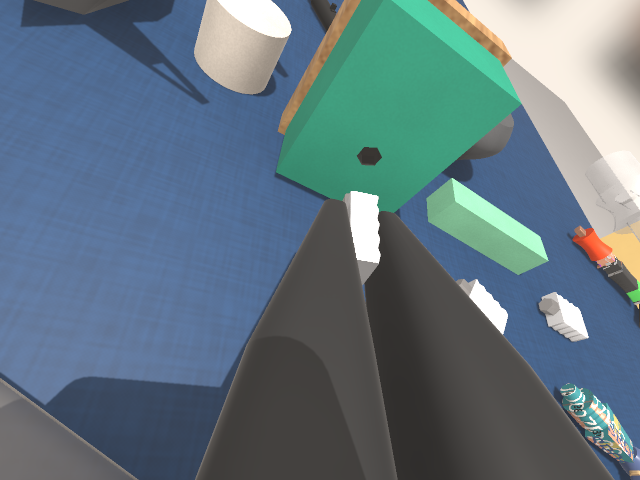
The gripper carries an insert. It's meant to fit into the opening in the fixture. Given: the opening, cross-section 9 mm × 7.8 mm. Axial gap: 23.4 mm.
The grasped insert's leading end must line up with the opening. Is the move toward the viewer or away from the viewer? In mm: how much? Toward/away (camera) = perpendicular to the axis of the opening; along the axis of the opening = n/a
2 mm away

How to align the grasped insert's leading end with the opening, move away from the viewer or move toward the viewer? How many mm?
2 mm away

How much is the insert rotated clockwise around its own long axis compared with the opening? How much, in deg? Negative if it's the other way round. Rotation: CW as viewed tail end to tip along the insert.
-17

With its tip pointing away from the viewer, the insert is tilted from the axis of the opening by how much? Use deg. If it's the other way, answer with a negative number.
-4

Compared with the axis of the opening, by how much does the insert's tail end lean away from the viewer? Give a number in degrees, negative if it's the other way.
4

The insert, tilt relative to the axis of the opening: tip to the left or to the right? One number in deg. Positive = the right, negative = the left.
0

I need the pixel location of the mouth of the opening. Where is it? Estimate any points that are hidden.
(369, 156)

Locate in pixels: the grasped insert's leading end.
(354, 200)

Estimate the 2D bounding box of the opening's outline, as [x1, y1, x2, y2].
[357, 147, 381, 165]

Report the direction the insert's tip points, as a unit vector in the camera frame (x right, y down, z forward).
[0.07, -0.84, 0.54]

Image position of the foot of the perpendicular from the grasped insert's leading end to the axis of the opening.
(369, 204)

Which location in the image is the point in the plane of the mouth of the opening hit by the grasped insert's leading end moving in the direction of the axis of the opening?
(356, 152)
